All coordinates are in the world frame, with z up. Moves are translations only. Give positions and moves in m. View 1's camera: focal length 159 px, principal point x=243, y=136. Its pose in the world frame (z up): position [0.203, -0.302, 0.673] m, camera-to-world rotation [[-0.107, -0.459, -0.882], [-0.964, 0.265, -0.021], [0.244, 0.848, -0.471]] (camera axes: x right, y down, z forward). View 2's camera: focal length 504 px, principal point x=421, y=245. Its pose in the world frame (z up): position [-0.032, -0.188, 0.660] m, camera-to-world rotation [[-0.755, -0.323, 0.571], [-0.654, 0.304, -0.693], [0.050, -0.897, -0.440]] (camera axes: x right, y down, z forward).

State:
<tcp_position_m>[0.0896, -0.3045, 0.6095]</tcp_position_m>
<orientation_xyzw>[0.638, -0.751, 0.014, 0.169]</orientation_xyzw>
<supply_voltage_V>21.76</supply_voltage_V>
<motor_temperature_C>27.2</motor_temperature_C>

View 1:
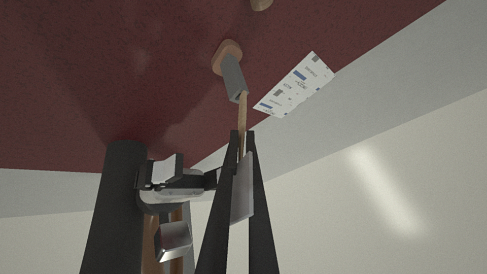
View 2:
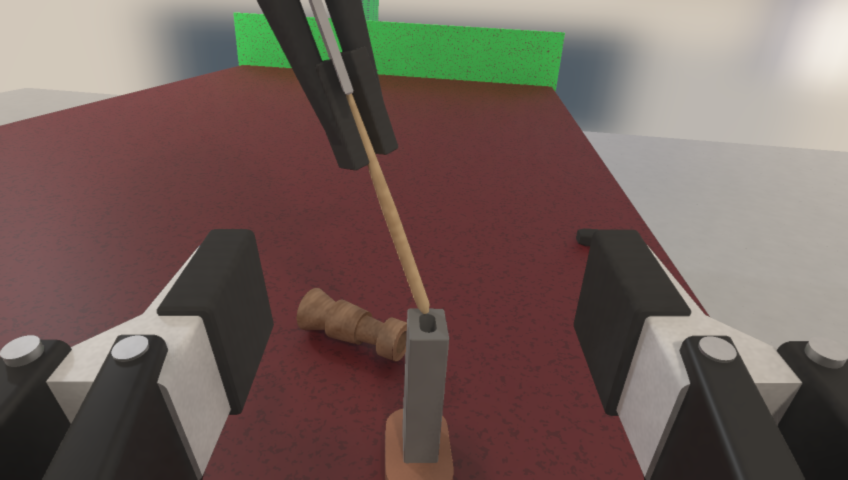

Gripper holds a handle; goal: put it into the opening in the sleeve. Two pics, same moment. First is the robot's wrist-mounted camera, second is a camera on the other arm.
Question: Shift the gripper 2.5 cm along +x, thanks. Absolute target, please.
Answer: [0.1146, -0.3045, 0.6095]
